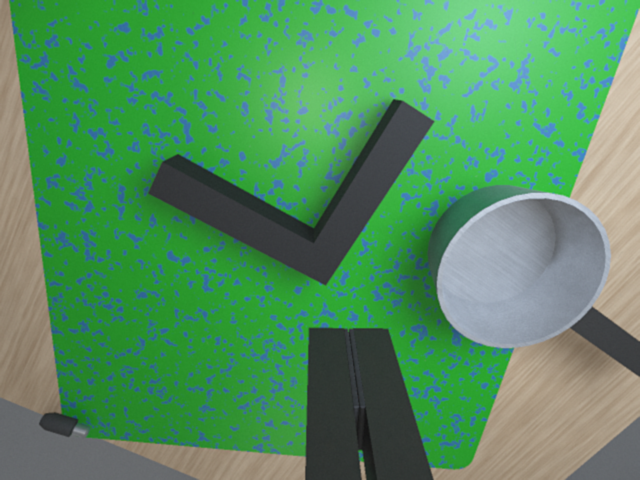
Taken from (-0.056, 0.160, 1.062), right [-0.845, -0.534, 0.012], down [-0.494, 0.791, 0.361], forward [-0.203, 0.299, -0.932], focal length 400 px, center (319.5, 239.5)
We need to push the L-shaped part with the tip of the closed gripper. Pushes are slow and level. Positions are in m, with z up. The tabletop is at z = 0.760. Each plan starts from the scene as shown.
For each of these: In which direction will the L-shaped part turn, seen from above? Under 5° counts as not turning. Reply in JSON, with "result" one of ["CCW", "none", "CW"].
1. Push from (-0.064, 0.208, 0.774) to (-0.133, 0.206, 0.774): {"result": "CW"}
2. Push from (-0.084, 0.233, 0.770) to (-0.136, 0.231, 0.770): {"result": "none"}
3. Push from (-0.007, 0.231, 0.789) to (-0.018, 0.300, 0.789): {"result": "CCW"}
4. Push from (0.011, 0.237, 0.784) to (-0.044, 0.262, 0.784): {"result": "CCW"}
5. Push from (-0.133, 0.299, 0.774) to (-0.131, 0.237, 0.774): {"result": "CCW"}
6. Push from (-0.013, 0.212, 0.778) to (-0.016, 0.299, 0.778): {"result": "CCW"}
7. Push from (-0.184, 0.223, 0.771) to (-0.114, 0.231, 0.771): {"result": "none"}
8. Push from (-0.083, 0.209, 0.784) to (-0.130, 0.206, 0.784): {"result": "CW"}
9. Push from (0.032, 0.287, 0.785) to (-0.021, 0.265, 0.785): {"result": "none"}
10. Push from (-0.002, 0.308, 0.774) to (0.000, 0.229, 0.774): {"result": "CW"}
